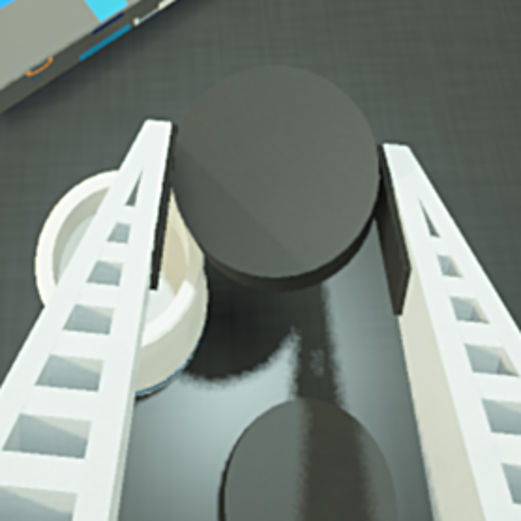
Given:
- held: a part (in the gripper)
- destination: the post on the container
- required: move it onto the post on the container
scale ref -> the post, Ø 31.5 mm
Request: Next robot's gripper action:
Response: Tilt the part's rear end 10° to the right, pivoting on its lower end. Shift the part 29 mm to the left and 10 mm toward the bottom of the picture. Then slide it straight on.

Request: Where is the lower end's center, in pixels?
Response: [278, 184]

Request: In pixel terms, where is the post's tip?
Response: [120, 254]

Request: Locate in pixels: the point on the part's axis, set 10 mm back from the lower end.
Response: [274, 166]

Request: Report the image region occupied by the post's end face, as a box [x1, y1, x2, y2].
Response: [39, 172, 200, 346]

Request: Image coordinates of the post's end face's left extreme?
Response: [40, 253]

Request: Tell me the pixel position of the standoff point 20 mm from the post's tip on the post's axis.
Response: [115, 228]

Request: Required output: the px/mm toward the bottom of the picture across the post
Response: 5.7

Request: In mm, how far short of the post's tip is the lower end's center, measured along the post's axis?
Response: Unclear from nearly end-on: probably 0 to 15 mm. A side view would help.

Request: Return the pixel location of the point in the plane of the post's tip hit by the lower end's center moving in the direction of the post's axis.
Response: [272, 200]

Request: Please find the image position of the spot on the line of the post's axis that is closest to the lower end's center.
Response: [117, 240]

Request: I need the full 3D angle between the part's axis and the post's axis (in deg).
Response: 11°
